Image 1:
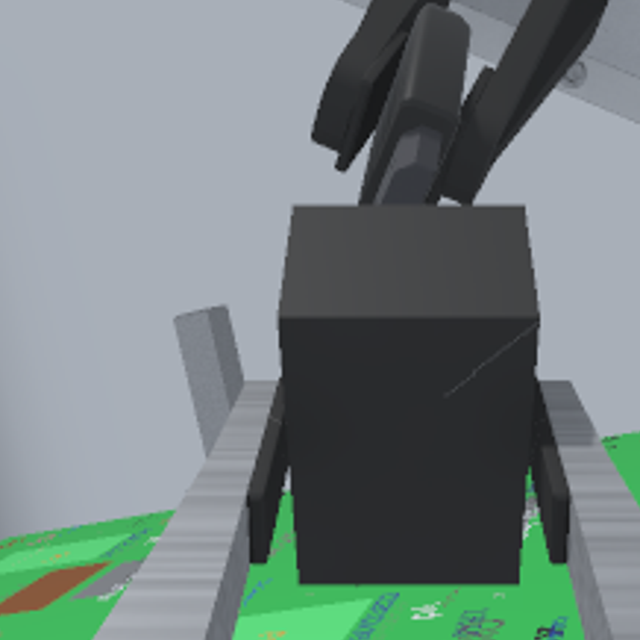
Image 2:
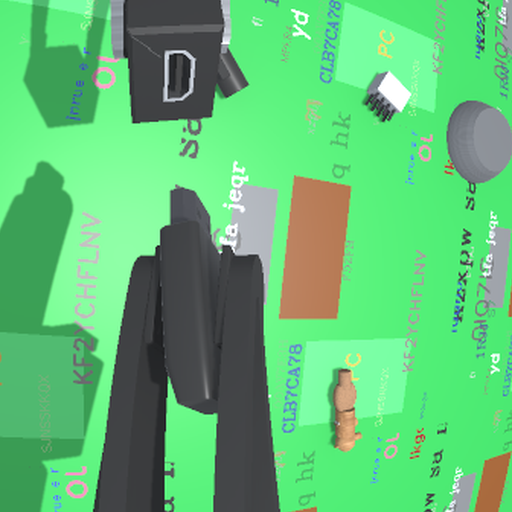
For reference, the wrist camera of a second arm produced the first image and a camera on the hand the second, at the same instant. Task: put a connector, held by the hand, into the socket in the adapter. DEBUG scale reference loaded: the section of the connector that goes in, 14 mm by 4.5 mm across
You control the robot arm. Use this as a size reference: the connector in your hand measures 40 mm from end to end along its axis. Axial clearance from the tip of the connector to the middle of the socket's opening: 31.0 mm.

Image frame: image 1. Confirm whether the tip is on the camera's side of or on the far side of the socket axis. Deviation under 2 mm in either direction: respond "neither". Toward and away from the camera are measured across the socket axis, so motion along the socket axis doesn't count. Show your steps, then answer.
Image 1: tip at (398, 211), socket at (396, 327)
Image 2: tip at (192, 205), socket at (179, 76)
Let g be the gap along the axis, d the offset away from image 1's camera, and s the offset to the right in image 1
s ≈ 0.0 mm
In image 1 it looks 13.8 mm out along the axis: 0.59 g - 0.81 d = 13.8
In image 2 it looks 25.9 mm out along the axis: 0.71 g + 0.7 d - 0.06 s = 25.9
Solving: g = 31.0 mm, d = 5.5 mm
Final answer: far side

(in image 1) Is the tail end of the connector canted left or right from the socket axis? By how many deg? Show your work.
Tip at (398, 211)
30 mm back along its center line: (420, 90)
If it were straight, that would be at (399, 98)
The difference has a component of 20.8 px right
At about 7.28 px/mm, that's 20.8 / 7.28 = 2.9 mm
Its tail end leans asin(2.9 / 30) = 6° that way, so its tip points left
Final answer: 6° right

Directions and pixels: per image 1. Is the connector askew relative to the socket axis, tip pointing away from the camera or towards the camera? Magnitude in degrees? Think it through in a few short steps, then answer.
Tip at (398, 211)
30 mm back along its center line: (420, 90)
If it were straight, that would be at (399, 98)
The difference has a component of 9.0 px towards the camera
At about 6.78 px/mm, that's 9.0 / 6.78 = 1.3 mm
Its tail end leans asin(1.3 / 30) = 2° that way, so its tip points away from the camera
Final answer: 2° away

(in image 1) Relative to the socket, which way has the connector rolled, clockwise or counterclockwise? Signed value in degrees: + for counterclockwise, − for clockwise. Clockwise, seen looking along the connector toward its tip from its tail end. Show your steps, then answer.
Across its tip, its midline runs from (380, 205) to (415, 218)
Matched to the socket, that would run from (379, 210) to (416, 212)
So it's rolled about 21° counterclockwise
Final answer: 21

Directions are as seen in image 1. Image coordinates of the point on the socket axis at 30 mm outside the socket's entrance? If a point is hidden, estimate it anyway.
(398, 175)

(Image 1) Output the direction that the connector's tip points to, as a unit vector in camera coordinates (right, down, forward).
[-0.10, 0.66, -0.75]

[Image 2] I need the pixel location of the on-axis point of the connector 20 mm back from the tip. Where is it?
(197, 297)

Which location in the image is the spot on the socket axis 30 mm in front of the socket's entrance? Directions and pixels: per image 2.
(192, 186)

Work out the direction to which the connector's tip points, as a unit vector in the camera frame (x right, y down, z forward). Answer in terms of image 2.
[-0.19, -0.86, 0.47]

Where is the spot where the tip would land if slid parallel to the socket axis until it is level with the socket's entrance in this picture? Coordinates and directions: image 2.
(178, 92)

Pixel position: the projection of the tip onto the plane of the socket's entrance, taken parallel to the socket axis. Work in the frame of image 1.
(395, 372)

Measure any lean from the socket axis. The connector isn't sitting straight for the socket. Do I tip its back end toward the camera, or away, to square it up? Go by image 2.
Away

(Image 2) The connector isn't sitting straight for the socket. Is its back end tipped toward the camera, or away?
Toward

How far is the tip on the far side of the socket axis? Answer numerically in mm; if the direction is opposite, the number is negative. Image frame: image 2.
5.4

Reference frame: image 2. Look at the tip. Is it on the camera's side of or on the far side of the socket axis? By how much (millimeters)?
5.4 mm to the far side
